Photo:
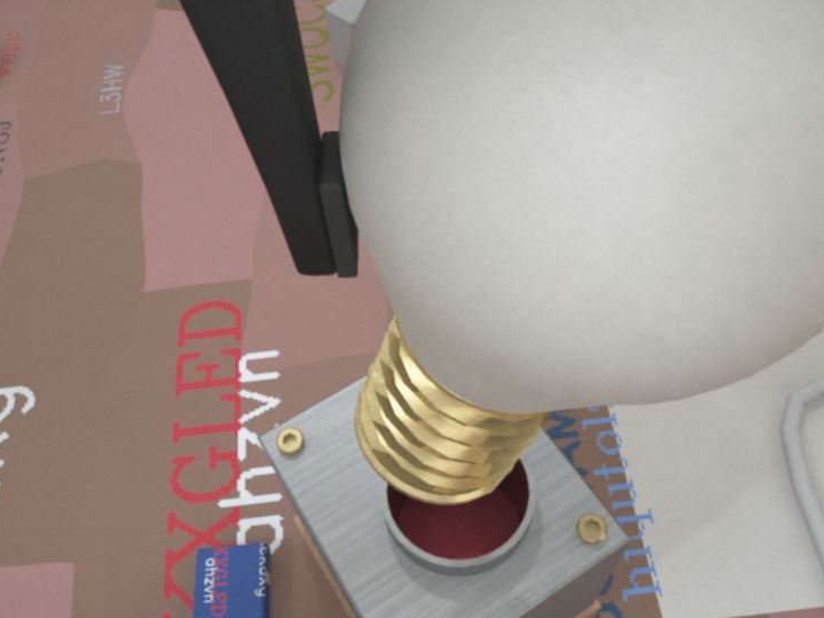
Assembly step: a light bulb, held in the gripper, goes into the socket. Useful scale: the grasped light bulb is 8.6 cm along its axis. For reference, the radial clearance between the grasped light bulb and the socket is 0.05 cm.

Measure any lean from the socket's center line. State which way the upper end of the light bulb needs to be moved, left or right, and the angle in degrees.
Left, 20 degrees

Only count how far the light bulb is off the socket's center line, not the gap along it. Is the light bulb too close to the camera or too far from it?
Too close

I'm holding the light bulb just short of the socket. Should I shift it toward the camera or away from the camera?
I should shift it away from the camera.

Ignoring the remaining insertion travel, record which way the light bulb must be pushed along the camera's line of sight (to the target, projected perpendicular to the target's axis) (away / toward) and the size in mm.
Away, 2.4 mm

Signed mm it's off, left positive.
4.0 mm

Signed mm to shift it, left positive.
-4.0 mm

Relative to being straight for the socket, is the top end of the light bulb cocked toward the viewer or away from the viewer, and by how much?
Away from the viewer, 8°

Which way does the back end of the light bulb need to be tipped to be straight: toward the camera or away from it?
The back end needs to be tipped toward the camera.
